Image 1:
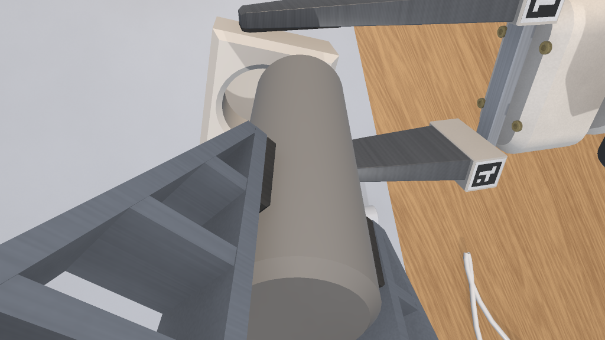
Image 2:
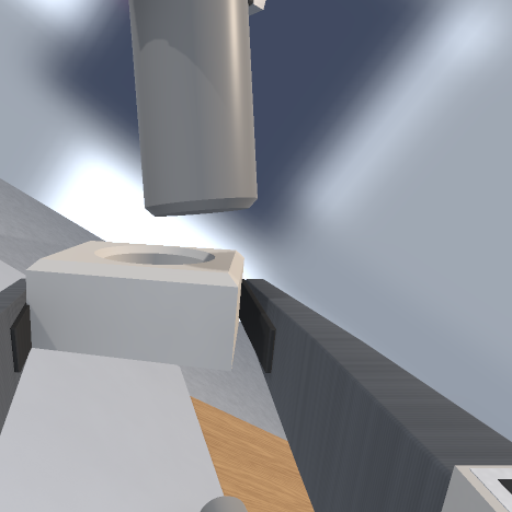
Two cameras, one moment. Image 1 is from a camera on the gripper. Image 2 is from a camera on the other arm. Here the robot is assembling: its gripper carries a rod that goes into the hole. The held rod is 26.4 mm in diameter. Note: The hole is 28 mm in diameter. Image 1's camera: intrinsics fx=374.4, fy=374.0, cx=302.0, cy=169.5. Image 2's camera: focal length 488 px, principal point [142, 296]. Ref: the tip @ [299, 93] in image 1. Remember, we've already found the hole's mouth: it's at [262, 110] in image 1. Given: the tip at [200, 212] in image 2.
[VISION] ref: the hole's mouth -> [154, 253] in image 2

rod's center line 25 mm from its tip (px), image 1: [299, 139]
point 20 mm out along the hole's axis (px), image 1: [265, 136]
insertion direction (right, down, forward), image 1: [-0.12, -0.53, 0.84]
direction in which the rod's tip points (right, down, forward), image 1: [0.00, -0.63, 0.78]
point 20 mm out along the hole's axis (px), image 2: [157, 176]
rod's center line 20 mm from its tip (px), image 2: [195, 125]
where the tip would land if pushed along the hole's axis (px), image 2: [197, 262]
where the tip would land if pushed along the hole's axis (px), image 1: [295, 80]

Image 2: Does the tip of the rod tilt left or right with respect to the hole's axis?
right

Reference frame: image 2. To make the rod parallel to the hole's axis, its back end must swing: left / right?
right

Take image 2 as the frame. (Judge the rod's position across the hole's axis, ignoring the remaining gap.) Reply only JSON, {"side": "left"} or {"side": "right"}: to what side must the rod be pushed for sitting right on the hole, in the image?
{"side": "left"}

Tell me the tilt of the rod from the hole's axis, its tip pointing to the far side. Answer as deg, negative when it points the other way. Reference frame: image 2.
-7

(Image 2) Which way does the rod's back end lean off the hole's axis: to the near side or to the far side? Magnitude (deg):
7° to the far side

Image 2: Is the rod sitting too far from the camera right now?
No

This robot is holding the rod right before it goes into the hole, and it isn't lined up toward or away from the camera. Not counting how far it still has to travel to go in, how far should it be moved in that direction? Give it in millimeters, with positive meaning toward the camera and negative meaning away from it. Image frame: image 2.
-11 mm
